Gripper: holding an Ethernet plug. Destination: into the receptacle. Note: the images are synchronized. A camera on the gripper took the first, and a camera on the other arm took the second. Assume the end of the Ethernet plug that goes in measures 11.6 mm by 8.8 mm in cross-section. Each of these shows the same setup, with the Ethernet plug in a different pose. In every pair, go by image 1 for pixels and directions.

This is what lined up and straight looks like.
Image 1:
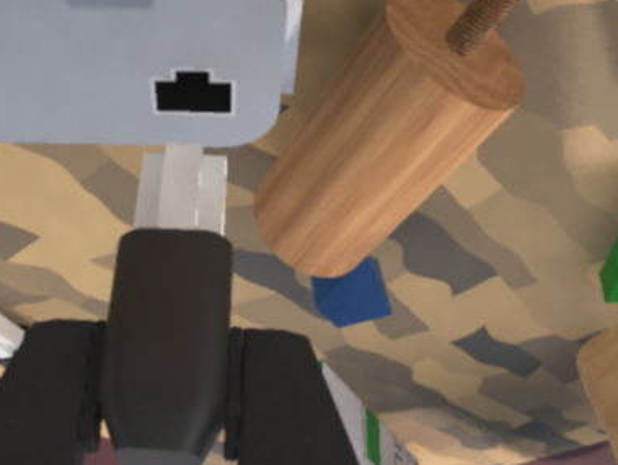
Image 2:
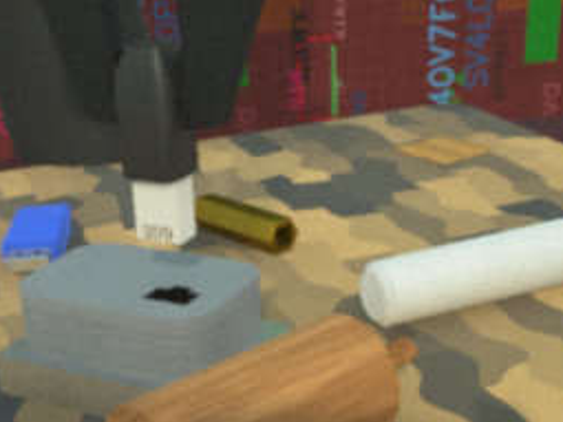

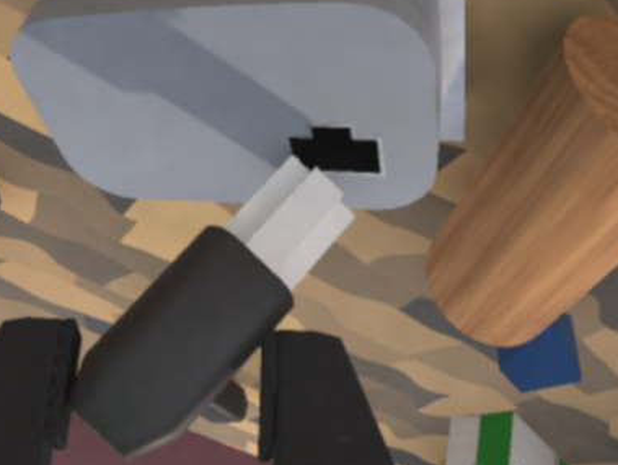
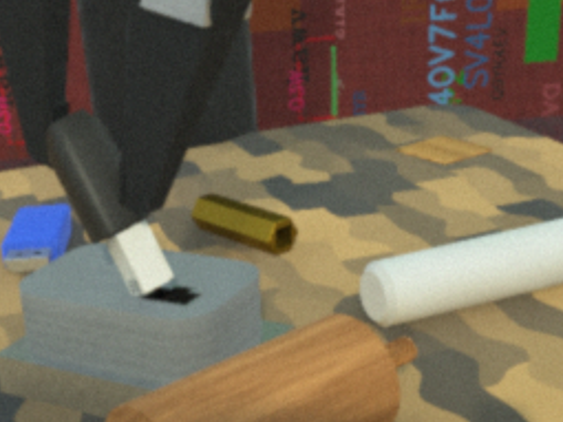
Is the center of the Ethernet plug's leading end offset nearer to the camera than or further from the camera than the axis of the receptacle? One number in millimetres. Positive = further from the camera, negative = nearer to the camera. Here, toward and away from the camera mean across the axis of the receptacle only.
4.7

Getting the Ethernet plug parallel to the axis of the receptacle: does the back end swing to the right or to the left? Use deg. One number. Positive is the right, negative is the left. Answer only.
27

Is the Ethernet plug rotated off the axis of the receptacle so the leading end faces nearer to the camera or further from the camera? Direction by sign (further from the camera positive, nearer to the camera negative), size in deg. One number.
-6
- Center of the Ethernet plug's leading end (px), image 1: [316, 191]
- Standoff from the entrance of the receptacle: 3.1 mm

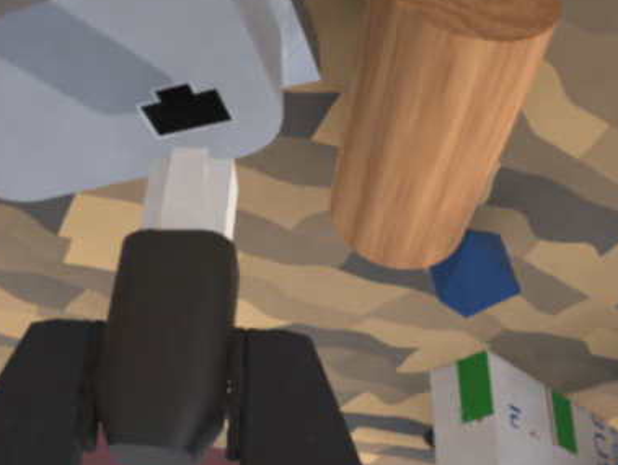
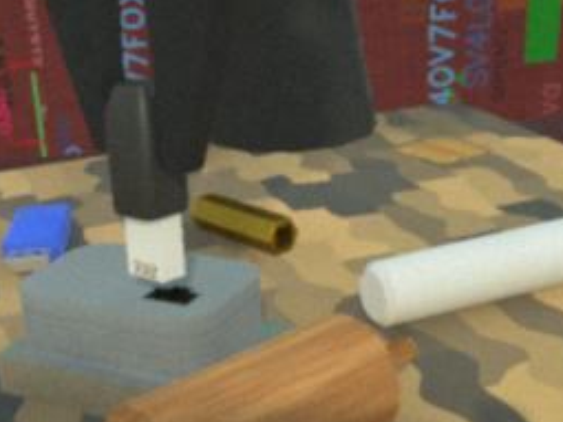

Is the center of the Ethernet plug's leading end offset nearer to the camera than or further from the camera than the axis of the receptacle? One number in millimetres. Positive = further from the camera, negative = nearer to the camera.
4.6

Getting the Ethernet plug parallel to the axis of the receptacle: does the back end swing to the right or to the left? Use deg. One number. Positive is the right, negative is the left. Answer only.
3

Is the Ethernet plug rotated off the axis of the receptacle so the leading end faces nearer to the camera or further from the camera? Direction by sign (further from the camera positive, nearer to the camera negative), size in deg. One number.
2
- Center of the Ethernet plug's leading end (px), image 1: [195, 172]
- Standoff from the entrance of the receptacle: 7.3 mm
